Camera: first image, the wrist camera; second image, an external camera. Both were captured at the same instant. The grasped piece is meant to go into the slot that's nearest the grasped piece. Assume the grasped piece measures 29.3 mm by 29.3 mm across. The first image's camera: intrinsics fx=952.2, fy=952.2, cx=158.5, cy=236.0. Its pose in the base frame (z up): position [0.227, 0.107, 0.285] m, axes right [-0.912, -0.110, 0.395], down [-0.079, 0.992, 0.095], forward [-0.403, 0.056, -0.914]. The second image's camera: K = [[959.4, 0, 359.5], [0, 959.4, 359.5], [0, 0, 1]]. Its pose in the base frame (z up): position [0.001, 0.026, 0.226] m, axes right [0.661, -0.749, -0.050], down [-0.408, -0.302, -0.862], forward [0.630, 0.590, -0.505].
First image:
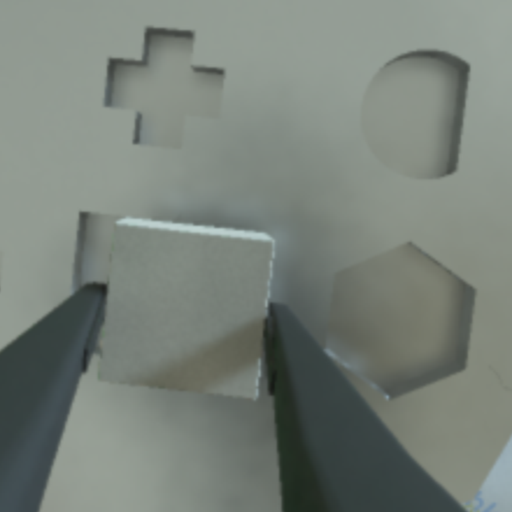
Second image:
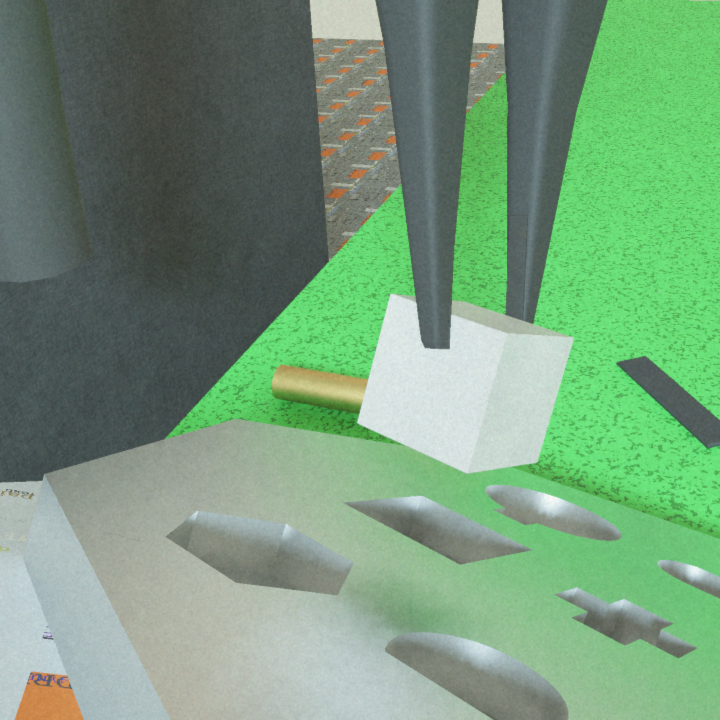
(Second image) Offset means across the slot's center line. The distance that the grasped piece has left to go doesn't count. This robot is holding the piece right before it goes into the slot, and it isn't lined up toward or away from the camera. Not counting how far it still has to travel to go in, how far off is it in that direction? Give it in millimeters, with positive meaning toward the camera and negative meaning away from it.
+12.1 mm
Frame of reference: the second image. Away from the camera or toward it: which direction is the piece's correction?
Away from the camera.
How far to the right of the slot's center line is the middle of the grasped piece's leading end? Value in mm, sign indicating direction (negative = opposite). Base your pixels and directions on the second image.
-3.6
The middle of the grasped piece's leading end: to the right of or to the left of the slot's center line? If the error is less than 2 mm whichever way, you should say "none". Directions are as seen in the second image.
left
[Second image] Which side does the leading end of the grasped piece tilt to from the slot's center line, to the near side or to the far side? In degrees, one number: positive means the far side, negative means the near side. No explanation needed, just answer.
3.0
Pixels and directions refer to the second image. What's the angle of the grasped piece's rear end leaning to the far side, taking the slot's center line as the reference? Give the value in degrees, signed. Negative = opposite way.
-3.0
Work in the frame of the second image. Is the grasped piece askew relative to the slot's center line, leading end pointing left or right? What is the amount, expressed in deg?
1.6° right
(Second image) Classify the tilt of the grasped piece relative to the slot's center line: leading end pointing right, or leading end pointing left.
right
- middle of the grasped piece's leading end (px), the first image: (187, 293)
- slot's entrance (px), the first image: (141, 289)
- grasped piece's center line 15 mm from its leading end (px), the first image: (186, 302)
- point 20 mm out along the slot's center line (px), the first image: (130, 298)
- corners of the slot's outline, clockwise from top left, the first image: (79, 211), (220, 227), (203, 368), (64, 350)
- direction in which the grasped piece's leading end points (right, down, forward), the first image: [0.04, -0.05, 1.00]
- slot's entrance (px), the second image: (439, 526)
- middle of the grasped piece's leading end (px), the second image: (448, 443)
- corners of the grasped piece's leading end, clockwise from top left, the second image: (357, 423), (432, 418), (536, 462), (467, 474)
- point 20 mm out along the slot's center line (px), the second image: (464, 446)
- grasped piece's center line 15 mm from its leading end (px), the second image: (466, 378)
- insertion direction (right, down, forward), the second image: [-0.28, 0.95, 0.13]
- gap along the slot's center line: 21.9 mm
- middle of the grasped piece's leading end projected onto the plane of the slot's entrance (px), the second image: (419, 535)
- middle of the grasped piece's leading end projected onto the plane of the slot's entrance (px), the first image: (194, 284)
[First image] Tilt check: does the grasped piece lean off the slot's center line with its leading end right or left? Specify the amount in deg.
3.4° left
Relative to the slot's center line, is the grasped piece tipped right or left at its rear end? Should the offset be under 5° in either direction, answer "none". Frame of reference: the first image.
none
